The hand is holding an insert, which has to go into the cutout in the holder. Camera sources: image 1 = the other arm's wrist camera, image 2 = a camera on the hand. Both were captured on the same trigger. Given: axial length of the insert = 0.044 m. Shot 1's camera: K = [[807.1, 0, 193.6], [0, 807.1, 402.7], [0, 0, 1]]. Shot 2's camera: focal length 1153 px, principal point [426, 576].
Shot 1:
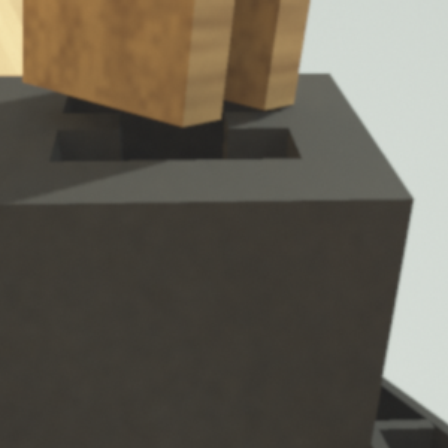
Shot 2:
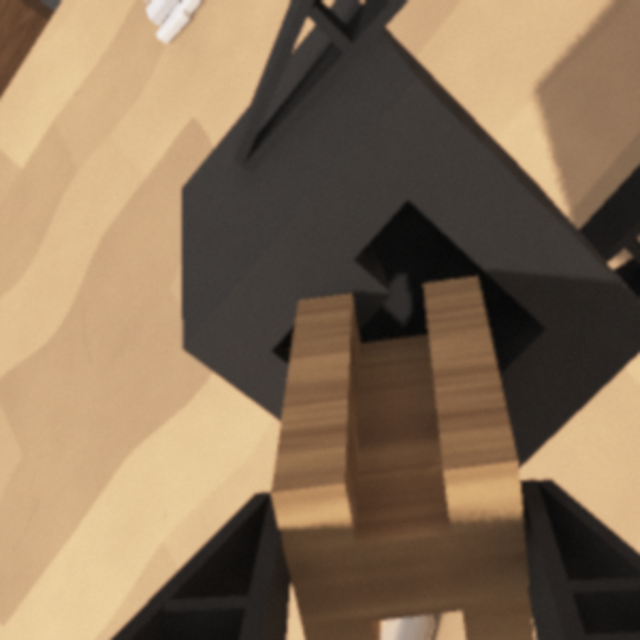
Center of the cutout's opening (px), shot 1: [173, 120]
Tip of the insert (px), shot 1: [162, 93]
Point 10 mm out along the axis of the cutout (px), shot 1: [172, 16]
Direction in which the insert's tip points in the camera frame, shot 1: [-0.11, 0.85, 0.52]
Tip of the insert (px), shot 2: [400, 371]
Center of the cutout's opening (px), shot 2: [410, 339]
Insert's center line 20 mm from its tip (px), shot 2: [403, 450]
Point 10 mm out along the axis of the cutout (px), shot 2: [425, 375]
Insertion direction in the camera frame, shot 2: [-0.17, -0.56, 0.81]
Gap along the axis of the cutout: 2 mm
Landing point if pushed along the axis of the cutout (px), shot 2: [397, 365]
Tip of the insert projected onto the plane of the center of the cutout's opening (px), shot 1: [162, 110]
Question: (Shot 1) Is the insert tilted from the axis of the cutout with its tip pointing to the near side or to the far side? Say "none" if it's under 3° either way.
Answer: Near side
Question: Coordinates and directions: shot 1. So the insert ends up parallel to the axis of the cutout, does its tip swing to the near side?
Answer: No
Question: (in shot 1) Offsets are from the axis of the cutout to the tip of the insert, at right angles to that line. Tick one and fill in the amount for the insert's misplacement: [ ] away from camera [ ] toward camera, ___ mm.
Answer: Away from camera, 3 mm
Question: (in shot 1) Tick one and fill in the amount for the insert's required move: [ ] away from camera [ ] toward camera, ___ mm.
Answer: Toward camera, 3 mm
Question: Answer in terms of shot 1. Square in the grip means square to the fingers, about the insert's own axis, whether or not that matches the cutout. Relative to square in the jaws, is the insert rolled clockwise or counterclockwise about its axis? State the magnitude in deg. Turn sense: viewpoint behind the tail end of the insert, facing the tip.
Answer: 5° counterclockwise
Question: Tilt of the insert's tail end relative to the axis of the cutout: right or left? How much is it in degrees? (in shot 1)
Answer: 6° right
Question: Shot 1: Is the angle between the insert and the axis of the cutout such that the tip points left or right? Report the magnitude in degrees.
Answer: 6° left
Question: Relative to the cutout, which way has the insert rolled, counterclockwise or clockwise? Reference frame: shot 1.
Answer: Clockwise
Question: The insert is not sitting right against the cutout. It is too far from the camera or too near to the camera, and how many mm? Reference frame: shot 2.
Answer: Too far from the camera, by 2 mm.
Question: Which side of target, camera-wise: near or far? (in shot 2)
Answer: Far.
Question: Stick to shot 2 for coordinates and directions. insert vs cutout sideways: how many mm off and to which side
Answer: 3 mm, left
